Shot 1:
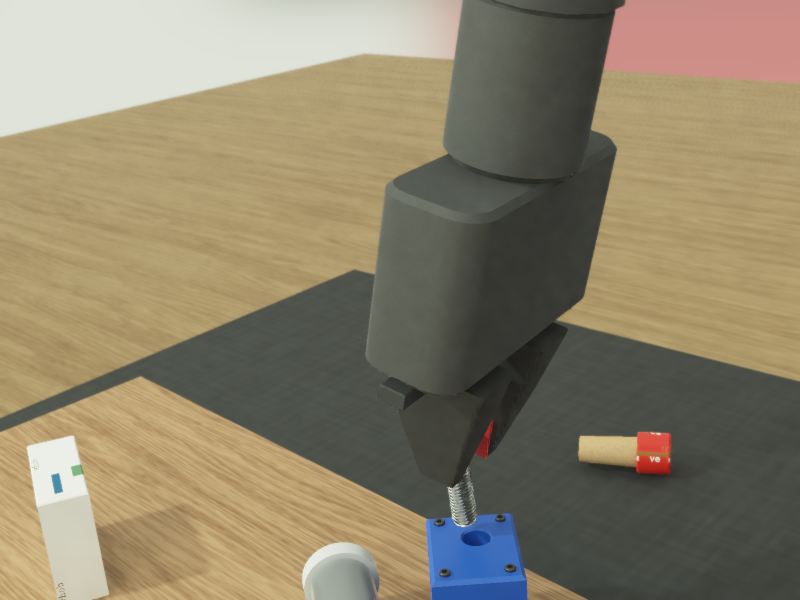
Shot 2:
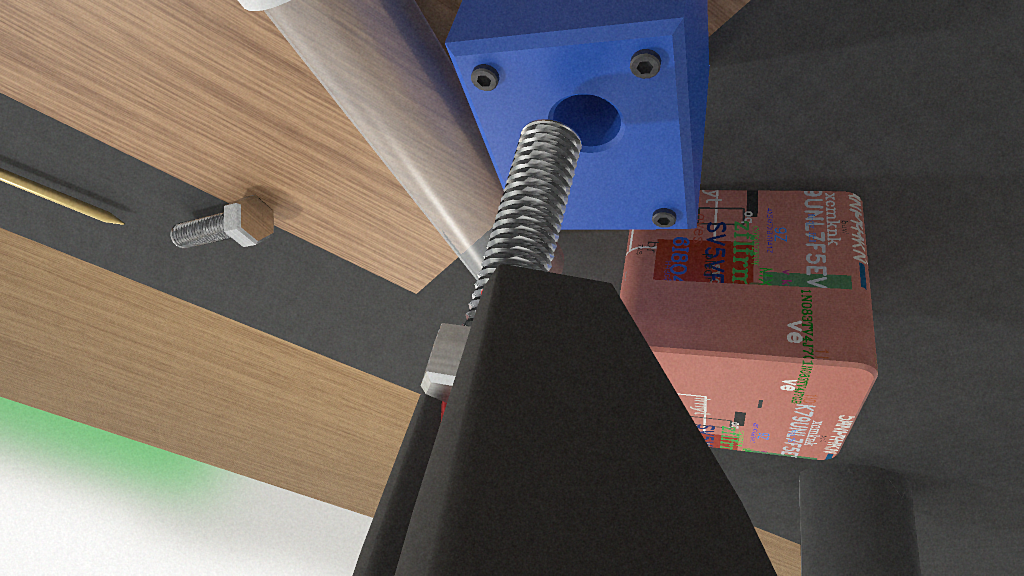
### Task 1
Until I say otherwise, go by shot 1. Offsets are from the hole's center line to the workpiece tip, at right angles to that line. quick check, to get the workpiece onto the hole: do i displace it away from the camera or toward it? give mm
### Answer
toward the camera, 3.1 mm

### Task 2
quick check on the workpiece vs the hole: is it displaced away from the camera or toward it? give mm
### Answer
away from the camera, 3.1 mm

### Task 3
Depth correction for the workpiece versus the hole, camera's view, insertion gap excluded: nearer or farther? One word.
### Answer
nearer

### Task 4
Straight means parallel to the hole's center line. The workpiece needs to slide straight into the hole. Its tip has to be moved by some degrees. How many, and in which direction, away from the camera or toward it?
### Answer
8 degrees, toward the camera.

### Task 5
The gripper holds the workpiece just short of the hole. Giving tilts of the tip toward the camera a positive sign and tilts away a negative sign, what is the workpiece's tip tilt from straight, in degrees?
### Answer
-8°

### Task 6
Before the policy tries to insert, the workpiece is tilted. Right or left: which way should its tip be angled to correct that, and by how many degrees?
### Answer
Left, 4 degrees

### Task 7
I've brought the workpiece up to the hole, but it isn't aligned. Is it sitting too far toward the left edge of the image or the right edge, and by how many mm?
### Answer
The left edge, 4.1 mm

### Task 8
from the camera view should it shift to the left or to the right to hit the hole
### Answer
to the right
